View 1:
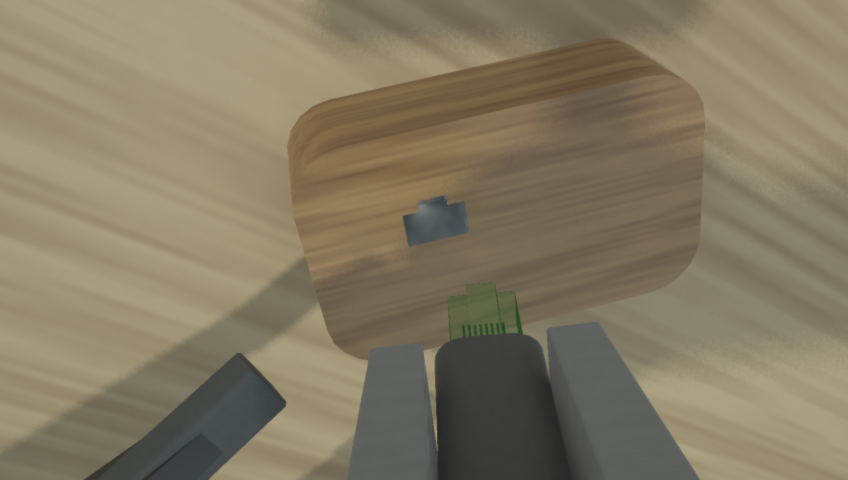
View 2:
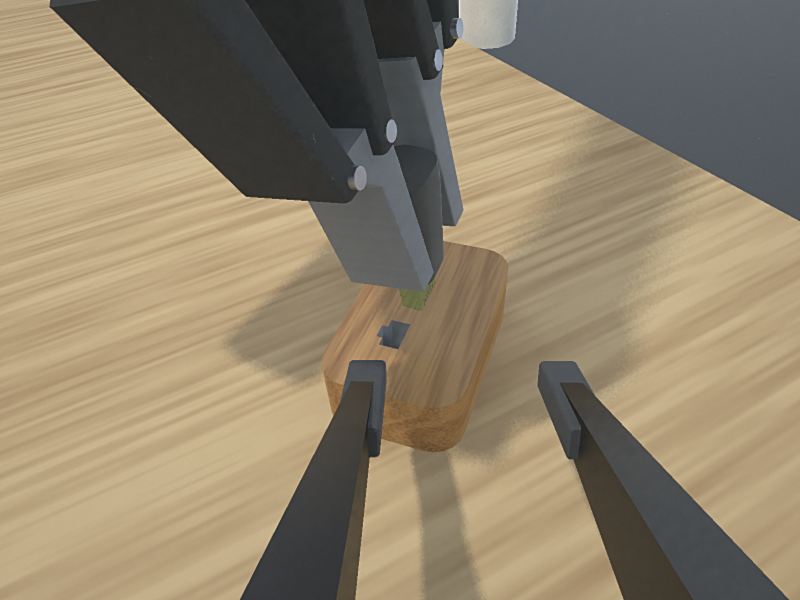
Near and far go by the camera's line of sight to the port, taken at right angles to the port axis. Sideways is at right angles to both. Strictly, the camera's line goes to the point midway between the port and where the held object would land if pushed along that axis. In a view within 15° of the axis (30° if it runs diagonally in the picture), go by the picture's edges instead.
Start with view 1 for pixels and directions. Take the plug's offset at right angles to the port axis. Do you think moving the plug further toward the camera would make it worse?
No

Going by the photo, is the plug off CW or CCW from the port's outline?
It's off 4° CW.

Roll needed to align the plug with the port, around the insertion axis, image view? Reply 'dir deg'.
ccw 4

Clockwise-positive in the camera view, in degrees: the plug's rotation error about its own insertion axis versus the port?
4°

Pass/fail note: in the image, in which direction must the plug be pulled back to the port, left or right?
Left

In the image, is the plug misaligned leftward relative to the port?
No

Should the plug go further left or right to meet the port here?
left

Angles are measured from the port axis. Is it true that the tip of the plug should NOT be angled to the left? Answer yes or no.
no

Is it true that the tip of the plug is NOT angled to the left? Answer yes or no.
yes
